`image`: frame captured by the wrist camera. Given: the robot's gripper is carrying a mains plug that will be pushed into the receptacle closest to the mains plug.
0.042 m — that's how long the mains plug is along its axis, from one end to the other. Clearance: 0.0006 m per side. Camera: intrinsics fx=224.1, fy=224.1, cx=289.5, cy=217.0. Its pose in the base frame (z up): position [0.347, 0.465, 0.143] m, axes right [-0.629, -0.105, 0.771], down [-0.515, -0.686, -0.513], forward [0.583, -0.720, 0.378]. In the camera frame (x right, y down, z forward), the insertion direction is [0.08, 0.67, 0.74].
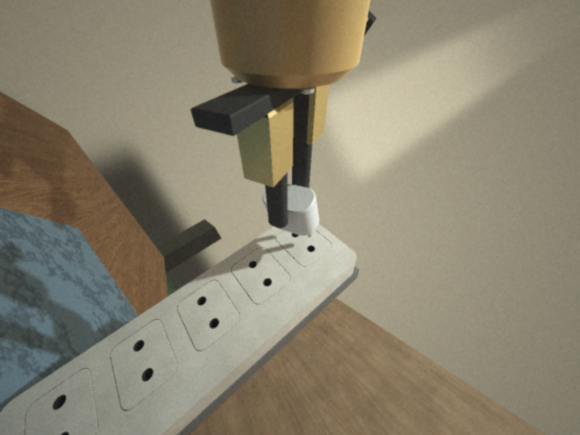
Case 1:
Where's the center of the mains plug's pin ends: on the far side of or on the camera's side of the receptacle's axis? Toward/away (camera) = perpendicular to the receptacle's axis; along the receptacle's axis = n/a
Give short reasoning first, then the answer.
Tip at [298, 232], receptacle at [302, 241]
Gap along the axis ≈ 7.6 mm
Pushed straight in, it lands at [298, 237]
Its miss has a component of 3.8 px away from the camera
Scale that way ≈ 1.01 px/mm
Offset = 3.8 / 1.01 = 3.8 mm
Answer: far side
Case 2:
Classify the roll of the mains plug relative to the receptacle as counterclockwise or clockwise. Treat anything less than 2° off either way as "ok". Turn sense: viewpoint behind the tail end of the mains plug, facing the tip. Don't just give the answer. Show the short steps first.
Across its tip, its midline runs from [285, 228] to [312, 236]
Matched to the receptacle, that would run from [289, 223] to [308, 240]
So it's rolled about 24° counterclockwise
Answer: counterclockwise
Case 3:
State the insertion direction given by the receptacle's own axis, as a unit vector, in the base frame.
[0.04, -1.00, 0.00]
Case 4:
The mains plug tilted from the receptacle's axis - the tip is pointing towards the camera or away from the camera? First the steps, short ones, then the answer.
If it were straight, the mains plug would be seen about 38° from end-on
It's seen about 34° from end-on
Its tail end leans 38 - 34 = 4° towards the camera, so its tip points away from the camera
Answer: away
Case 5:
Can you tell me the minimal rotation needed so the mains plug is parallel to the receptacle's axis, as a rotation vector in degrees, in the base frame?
[8, 0, 0]
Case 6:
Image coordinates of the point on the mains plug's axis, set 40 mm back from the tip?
[288, 198]
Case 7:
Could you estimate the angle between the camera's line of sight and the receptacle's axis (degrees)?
36°
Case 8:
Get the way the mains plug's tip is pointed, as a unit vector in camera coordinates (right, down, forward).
[0.19, 0.59, 0.78]
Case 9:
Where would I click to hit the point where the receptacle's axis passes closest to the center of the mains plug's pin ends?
[302, 235]
